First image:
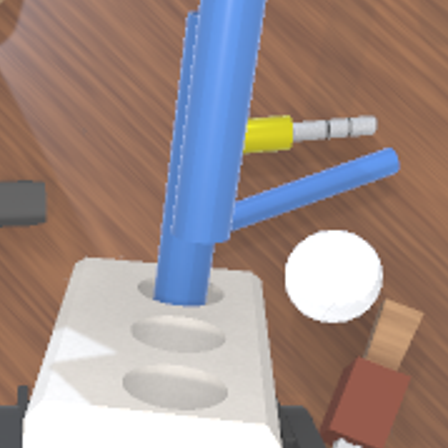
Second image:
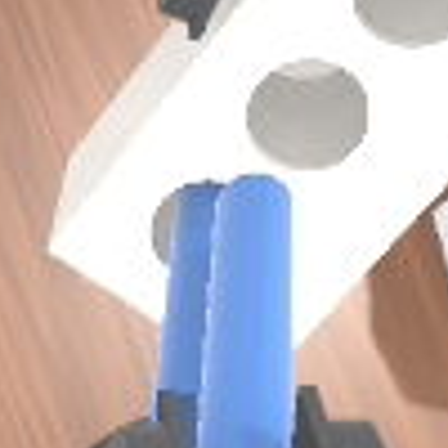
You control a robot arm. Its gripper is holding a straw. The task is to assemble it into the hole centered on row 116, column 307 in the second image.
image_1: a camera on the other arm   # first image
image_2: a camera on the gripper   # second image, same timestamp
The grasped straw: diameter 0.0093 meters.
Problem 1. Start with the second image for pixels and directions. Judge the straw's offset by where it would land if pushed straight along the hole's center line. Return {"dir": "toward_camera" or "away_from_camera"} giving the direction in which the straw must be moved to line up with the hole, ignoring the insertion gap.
{"dir": "toward_camera"}

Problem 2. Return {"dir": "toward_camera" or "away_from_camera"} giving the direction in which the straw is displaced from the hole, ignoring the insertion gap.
{"dir": "away_from_camera"}

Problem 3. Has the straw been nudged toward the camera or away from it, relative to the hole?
Away from it

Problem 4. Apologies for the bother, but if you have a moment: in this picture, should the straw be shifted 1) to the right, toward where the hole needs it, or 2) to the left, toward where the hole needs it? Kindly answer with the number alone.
1

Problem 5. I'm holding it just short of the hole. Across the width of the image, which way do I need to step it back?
To the right.
